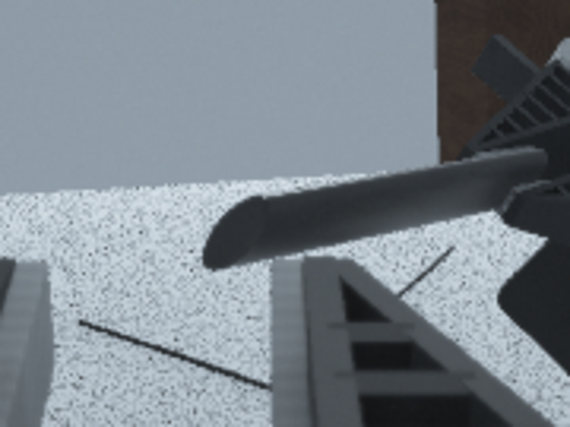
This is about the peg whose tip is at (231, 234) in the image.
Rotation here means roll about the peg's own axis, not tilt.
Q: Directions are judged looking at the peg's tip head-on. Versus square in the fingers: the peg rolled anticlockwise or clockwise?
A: clockwise

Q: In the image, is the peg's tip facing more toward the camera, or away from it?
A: toward
